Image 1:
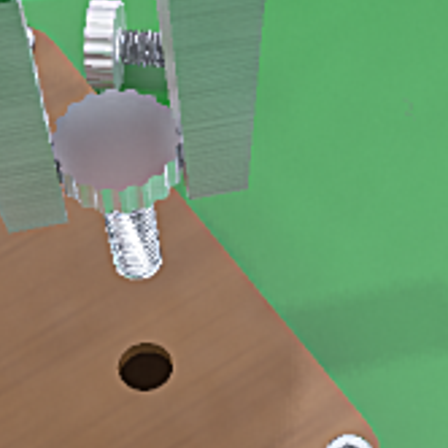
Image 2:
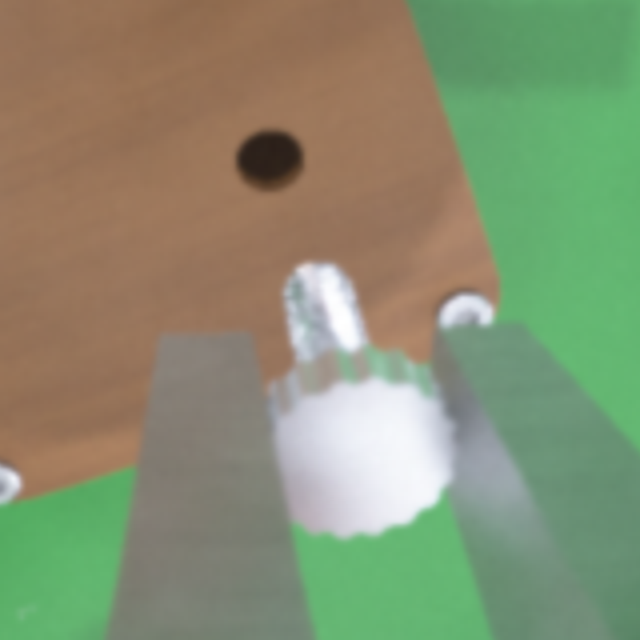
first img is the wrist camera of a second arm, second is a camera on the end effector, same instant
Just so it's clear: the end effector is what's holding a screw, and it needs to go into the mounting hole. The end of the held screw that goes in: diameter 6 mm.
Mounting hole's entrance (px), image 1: (145, 366)
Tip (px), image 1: (138, 260)
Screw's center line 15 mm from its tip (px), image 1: (124, 186)
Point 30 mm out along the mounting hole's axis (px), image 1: (122, 249)
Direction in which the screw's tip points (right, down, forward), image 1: [-0.02, 0.48, 0.87]
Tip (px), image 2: (316, 291)
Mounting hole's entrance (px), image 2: (270, 161)
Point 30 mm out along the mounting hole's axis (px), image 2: (303, 318)
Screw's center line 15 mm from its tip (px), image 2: (342, 390)
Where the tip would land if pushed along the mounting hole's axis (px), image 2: (284, 158)
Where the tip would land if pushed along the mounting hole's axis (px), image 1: (156, 362)
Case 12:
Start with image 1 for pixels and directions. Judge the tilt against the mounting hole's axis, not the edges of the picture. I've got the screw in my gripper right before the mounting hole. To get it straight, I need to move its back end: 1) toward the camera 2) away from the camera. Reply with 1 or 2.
1
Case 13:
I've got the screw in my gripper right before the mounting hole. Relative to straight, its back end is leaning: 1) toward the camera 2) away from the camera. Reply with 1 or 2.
2
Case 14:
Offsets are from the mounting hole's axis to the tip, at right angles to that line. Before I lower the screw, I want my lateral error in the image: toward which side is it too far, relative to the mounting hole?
The right.
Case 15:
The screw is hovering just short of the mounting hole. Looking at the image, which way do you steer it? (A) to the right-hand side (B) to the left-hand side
B
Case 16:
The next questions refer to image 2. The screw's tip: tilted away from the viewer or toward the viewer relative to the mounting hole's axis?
Away
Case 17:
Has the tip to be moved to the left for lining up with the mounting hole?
Yes
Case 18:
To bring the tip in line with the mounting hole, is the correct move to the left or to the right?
Left
